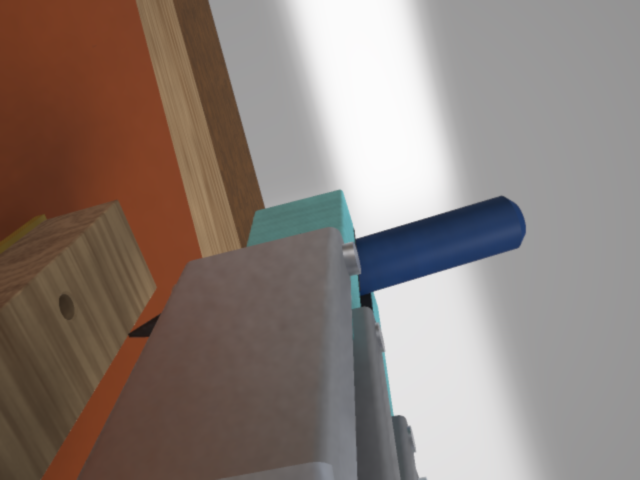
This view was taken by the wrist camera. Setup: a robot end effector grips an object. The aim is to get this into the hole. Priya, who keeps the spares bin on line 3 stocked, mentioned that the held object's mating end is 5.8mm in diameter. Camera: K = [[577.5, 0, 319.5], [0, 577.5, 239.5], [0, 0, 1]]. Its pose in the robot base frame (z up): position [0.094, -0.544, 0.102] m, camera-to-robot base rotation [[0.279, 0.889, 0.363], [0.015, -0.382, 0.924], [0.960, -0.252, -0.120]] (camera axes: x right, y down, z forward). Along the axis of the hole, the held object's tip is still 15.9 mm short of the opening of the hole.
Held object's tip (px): (129, 335)
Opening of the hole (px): (68, 306)
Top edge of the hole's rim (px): (65, 293)
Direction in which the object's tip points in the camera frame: [-0.96, 0.28, -0.04]
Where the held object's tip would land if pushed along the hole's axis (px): (60, 352)
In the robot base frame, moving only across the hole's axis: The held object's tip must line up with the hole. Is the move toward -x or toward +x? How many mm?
5.9 mm -x
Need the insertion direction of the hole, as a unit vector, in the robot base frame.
[0.00, 0.00, -1.00]
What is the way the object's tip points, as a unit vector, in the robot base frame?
[-0.03, -0.16, -0.99]
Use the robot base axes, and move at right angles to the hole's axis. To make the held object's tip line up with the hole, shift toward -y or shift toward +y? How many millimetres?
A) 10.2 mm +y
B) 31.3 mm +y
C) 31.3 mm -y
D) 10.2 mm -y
A
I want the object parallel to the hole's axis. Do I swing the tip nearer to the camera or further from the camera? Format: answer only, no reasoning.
Further
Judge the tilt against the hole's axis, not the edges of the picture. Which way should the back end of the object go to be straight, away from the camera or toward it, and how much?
Toward the camera, 9.3 degrees.
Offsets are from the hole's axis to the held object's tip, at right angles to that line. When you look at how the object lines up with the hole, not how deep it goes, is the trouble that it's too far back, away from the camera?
No
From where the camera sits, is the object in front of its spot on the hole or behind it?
in front
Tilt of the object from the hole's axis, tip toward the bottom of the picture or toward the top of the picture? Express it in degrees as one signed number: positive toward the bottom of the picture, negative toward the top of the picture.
2.1
